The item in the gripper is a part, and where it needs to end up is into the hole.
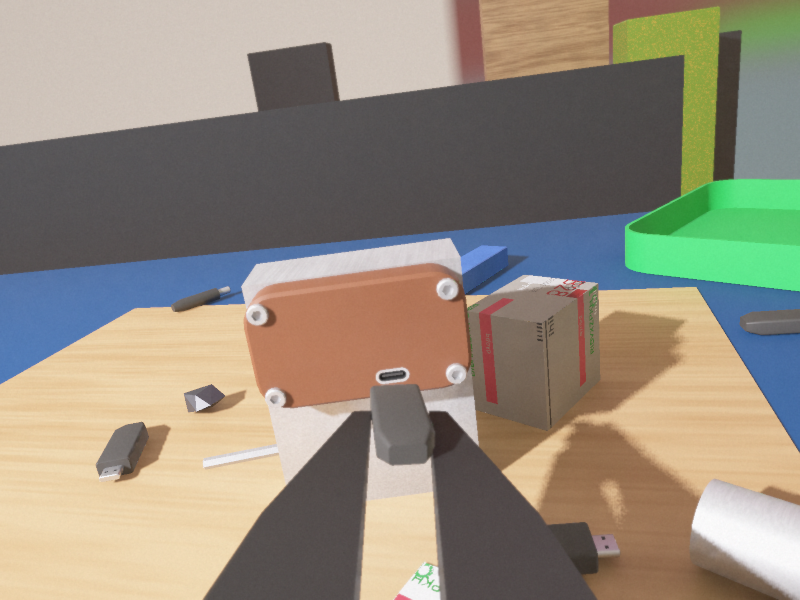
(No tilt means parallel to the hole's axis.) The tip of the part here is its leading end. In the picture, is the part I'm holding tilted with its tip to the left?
Yes
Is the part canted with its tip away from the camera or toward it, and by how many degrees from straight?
Tip away from the camera, 5°
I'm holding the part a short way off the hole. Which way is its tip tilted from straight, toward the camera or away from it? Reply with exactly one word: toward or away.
away
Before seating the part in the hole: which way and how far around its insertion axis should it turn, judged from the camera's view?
counterclockwise 7°
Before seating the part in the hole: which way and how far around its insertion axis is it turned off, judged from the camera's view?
clockwise 7°
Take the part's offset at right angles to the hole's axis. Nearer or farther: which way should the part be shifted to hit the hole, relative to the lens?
Farther
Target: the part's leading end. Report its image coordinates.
[392, 387]
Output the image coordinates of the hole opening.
[392, 375]
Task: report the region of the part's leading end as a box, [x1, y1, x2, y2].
[378, 383, 406, 392]
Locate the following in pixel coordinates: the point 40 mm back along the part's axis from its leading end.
[407, 453]
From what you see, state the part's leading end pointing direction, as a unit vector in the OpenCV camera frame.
[-0.10, -0.24, 0.97]
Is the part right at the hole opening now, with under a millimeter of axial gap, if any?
no
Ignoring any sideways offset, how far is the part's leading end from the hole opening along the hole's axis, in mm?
12.1 mm
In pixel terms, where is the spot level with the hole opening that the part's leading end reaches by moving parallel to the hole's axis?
[391, 370]
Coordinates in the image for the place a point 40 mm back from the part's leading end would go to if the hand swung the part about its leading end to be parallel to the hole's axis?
[398, 467]
